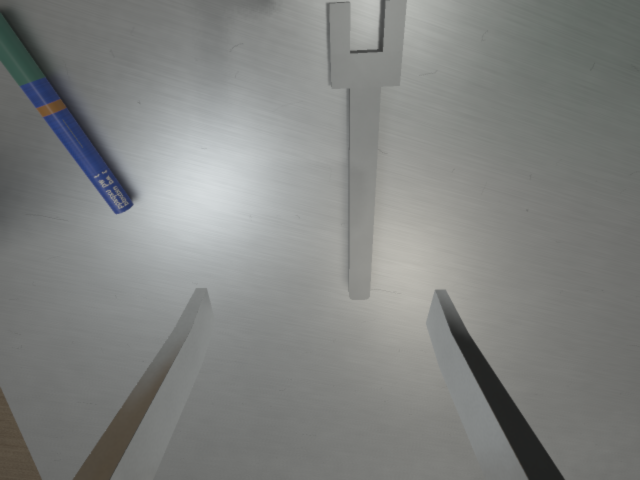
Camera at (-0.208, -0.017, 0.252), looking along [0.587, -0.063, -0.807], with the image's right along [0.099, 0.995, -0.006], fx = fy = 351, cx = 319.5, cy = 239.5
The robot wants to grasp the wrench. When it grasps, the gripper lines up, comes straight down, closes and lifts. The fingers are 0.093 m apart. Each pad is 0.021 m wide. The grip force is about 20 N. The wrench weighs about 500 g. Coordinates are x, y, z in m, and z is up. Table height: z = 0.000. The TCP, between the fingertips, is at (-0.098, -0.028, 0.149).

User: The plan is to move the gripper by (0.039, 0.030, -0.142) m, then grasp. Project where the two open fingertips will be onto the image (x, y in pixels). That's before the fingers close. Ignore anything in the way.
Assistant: (305, 206) and (420, 207)

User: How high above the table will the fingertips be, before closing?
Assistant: 0.007 m

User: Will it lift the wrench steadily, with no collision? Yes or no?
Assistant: Yes

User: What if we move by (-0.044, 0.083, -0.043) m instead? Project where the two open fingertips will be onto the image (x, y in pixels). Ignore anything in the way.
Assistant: (393, 150) and (606, 151)

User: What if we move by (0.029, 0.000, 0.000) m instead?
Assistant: (228, 348) and (424, 349)
